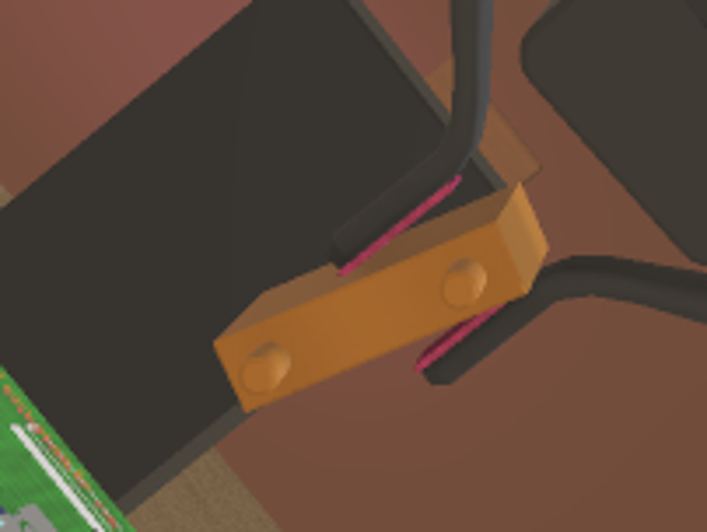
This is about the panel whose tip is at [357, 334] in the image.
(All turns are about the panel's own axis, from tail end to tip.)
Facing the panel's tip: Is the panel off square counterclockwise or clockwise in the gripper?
clockwise
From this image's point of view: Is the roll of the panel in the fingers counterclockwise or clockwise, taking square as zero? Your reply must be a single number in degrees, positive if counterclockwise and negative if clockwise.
-15
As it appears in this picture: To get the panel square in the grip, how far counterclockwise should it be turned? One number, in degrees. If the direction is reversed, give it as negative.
15
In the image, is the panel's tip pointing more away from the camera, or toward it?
toward
